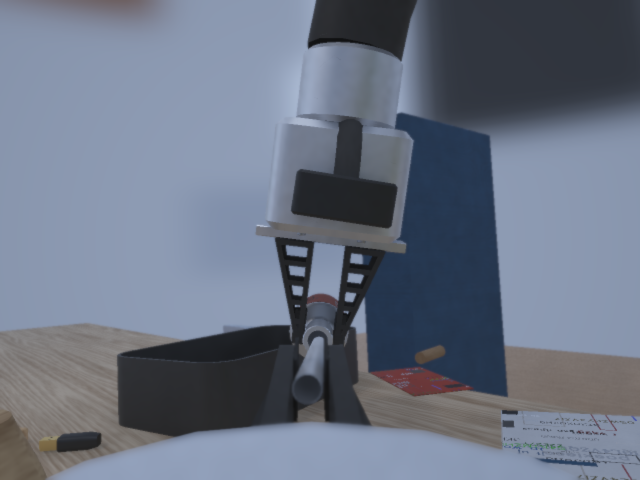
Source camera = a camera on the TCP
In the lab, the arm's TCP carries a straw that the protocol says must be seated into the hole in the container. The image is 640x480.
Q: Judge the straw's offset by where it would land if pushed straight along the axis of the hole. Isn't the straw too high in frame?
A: Yes
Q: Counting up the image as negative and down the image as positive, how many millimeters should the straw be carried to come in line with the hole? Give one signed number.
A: +4 mm
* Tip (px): (318, 343)
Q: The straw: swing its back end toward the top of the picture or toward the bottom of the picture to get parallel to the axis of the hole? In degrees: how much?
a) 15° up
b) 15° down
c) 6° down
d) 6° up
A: c
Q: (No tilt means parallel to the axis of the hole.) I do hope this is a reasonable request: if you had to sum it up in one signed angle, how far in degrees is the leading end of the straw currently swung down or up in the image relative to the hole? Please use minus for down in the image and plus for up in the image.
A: -6°
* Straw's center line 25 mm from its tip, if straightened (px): (317, 352)
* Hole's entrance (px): (317, 340)
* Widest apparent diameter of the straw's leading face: 14 px
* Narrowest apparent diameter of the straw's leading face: 13 px
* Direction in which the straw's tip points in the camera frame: [0.02, 0.14, 0.99]
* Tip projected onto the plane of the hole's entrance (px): (319, 334)
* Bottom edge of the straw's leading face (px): (318, 350)
